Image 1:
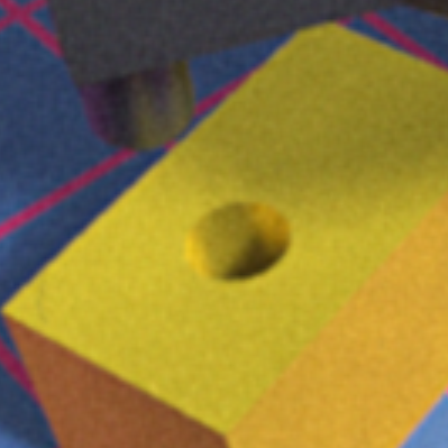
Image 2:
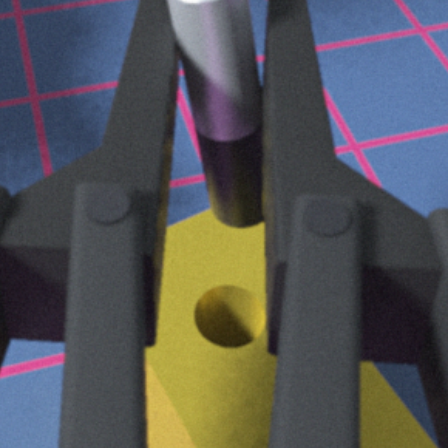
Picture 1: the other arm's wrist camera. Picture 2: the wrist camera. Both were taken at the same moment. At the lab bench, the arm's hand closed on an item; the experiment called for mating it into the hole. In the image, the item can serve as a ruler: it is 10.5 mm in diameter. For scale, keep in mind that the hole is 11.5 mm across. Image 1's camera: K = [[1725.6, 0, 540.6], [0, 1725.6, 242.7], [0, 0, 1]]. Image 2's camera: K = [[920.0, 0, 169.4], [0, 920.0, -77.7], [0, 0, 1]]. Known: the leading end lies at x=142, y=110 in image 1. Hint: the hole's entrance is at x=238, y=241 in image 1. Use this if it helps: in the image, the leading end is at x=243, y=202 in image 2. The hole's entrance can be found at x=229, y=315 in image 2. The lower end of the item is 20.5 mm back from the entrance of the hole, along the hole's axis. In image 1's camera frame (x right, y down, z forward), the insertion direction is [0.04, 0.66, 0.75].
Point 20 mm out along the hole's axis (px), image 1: x=203, y=105
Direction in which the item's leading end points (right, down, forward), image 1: [-0.04, 0.56, 0.83]
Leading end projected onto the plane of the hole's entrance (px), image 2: x=238, y=286
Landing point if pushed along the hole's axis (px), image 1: x=183, y=249

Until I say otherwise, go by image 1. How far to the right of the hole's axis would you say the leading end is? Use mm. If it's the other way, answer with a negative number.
-6

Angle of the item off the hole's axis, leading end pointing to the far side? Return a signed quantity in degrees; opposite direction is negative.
8.8

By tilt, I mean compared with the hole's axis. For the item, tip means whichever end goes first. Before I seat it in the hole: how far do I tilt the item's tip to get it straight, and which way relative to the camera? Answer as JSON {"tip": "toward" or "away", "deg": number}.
{"tip": "toward", "deg": 8.8}

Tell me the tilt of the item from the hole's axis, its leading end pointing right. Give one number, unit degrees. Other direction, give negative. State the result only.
-1.8

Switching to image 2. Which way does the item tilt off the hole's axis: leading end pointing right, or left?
Right

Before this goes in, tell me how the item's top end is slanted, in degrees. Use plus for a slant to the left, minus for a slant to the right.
+8.9°

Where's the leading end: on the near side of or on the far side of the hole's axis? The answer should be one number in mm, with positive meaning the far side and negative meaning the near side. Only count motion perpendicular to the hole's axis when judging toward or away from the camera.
6
